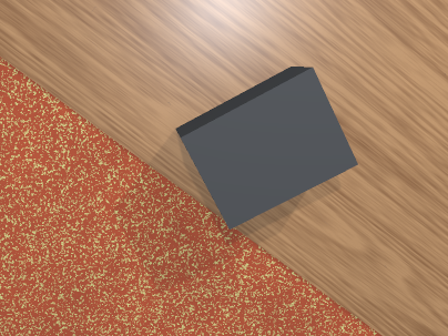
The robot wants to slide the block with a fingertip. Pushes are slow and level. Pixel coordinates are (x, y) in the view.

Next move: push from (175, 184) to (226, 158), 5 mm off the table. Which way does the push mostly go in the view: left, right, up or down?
right

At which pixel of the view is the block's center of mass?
(261, 145)

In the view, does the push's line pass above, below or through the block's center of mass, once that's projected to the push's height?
Through it

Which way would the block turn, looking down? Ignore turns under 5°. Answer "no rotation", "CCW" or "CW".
no rotation
